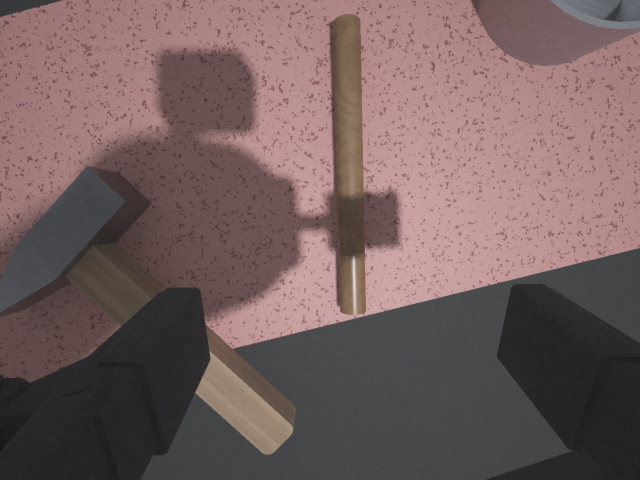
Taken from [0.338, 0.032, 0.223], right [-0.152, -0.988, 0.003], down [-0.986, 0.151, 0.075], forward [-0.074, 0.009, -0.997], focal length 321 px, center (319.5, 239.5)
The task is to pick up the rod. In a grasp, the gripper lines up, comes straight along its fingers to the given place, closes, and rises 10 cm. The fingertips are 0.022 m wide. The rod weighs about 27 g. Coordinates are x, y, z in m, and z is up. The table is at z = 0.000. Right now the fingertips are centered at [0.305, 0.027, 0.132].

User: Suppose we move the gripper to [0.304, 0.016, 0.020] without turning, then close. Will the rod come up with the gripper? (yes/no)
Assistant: no

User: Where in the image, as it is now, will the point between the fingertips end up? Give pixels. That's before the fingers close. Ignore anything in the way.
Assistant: [352, 264]

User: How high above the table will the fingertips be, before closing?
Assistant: 0.020 m
